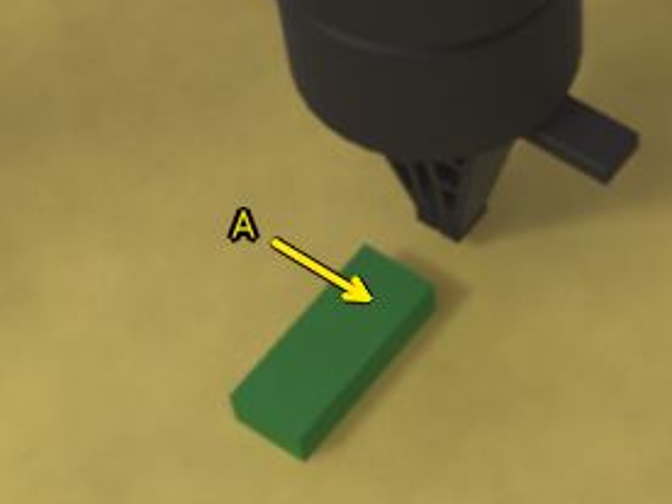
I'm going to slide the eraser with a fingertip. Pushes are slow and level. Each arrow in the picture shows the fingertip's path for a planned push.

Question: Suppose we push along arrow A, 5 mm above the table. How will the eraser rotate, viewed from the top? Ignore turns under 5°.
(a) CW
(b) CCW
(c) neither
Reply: a
